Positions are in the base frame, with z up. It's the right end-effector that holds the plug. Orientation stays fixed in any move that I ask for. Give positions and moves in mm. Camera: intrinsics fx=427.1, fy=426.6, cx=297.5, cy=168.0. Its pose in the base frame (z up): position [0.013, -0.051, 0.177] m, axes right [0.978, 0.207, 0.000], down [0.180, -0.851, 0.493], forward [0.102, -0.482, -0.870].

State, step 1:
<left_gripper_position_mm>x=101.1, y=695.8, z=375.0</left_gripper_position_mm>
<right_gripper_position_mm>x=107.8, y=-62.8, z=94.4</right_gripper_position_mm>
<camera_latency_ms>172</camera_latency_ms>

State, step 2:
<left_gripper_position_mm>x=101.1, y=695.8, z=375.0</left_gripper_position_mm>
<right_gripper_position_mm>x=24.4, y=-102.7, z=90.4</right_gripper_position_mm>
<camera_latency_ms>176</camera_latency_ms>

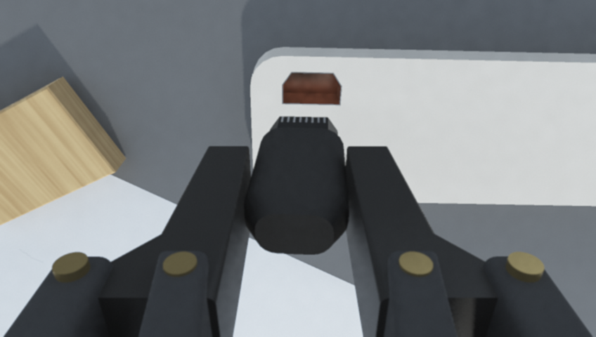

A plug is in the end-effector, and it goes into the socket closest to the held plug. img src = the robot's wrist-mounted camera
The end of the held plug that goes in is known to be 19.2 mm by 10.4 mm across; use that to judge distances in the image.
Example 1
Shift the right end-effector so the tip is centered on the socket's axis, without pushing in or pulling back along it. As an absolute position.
x=26.7, y=-98.7, z=90.4

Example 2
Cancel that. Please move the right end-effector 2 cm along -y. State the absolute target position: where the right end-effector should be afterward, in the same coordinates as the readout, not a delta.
x=24.4, y=-122.7, z=90.4
